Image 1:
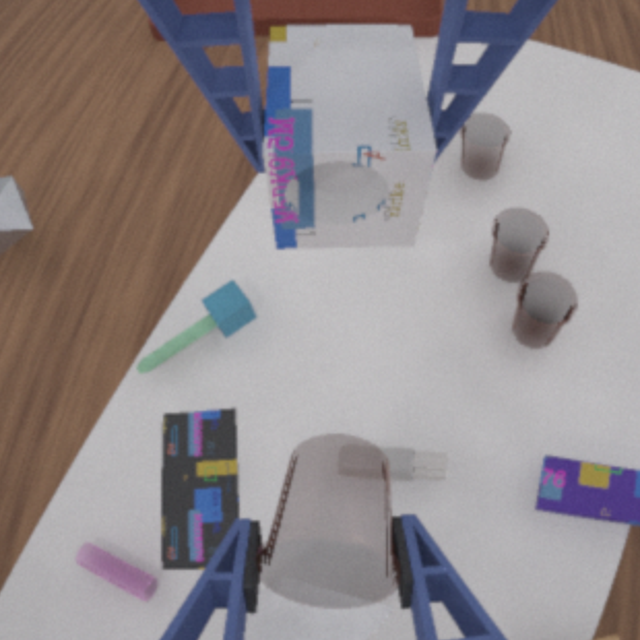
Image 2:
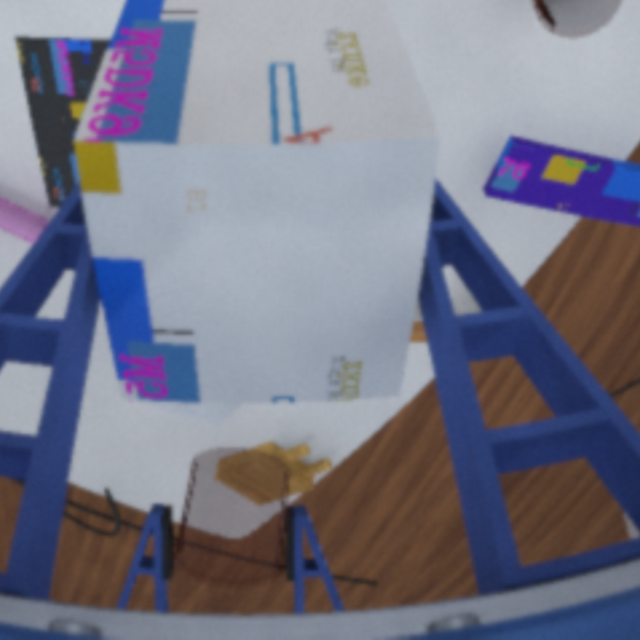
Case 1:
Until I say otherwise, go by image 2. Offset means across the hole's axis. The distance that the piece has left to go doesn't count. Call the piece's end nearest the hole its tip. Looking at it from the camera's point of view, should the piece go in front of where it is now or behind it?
front

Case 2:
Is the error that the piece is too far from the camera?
Yes

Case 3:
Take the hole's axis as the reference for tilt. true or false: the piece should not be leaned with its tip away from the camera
true

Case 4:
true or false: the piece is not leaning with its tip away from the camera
false

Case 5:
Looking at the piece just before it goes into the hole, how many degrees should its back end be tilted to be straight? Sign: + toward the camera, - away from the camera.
-31°

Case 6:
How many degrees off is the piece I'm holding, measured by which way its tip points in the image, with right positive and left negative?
8°

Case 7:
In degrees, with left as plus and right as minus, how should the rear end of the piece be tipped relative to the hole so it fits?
-8°

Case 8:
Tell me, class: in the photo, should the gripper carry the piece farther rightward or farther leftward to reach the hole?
It should carry it farther rightward.

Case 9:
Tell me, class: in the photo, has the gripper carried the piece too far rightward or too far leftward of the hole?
It has carried it too far leftward.
